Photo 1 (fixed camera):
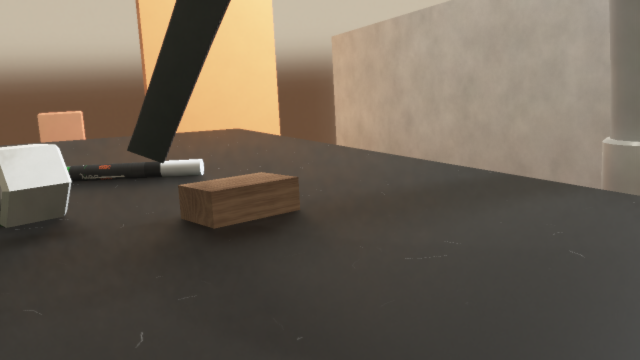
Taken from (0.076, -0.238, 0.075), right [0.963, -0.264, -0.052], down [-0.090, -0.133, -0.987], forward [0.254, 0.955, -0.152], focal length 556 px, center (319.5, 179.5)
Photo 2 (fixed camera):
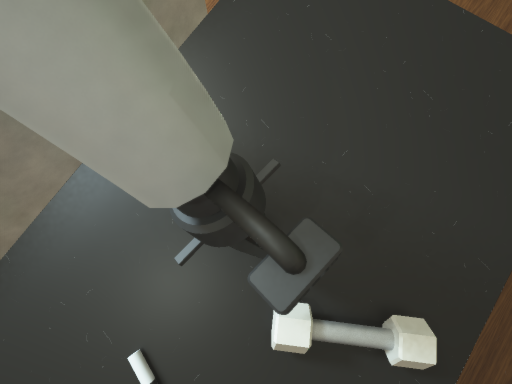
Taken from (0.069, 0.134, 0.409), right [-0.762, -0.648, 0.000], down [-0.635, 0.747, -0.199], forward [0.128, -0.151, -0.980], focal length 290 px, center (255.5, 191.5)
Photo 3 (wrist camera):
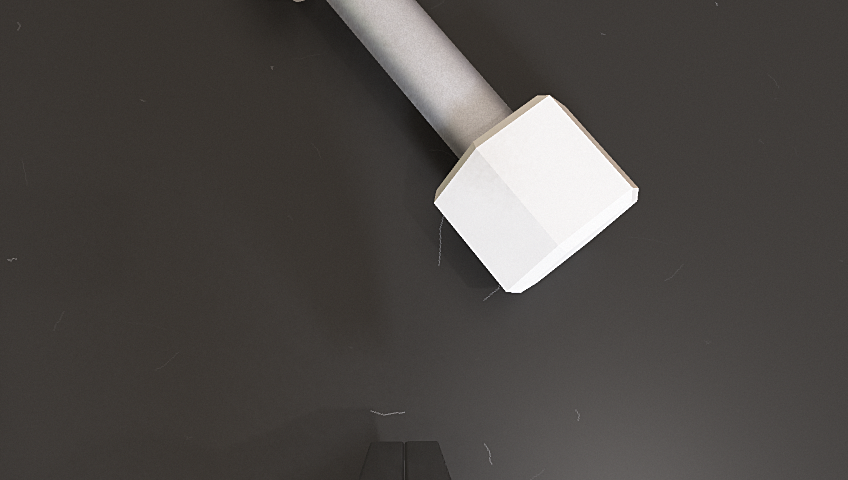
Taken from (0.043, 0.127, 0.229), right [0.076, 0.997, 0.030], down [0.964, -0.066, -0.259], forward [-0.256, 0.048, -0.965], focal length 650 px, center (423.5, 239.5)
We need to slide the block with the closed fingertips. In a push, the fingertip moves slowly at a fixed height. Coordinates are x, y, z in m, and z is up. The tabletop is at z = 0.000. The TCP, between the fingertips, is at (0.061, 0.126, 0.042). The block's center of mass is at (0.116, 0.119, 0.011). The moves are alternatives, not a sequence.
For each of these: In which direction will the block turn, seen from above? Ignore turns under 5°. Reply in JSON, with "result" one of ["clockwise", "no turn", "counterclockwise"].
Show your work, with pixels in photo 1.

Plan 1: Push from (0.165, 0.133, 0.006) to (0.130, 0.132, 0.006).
Center of mass: (240, 197)
Path: (308, 194) to (258, 199)
Looking along the push, its line passes 0.013 m right of the center of mass.
Pushing on the right turns it counterclockwise.
Answer: {"result": "counterclockwise"}

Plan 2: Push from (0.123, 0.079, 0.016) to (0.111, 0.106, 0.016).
Center of mass: (240, 197)
Path: (259, 198) to (233, 193)
Looking along the push, its line passes 0.011 m left of the center of mass.
Pushing on the left turns it clockwise.
Answer: {"result": "clockwise"}

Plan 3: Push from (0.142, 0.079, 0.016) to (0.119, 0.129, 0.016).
Center of mass: (240, 197)
Path: (292, 196) to (242, 188)
Looking along the push, its line passes 0.007 m right of the center of mass.
Pushing on the right turns it counterclockwise.
Answer: {"result": "counterclockwise"}

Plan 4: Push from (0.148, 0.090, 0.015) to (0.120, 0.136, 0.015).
Center of mass: (240, 197)
Path: (298, 194) to (242, 187)
Looking along the push, its line passes 0.012 m right of the center of mass.
Pushing on the right turns it counterclockwise.
Answer: {"result": "counterclockwise"}

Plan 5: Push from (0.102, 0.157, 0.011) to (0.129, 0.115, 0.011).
Center of mass: (240, 197)
Path: (214, 191) to (260, 197)
Looking along the push, its line passes 0.009 m left of the center of mass.
Pushing on the left turns it clockwise.
Answer: {"result": "clockwise"}

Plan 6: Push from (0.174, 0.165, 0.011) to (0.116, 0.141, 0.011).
Center of mass: (240, 197)
Path: (308, 179) to (235, 191)
Looking along the push, its line passes 0.020 m right of the center of mass.
Pushing on the right turns it counterclockwise.
Answer: {"result": "counterclockwise"}
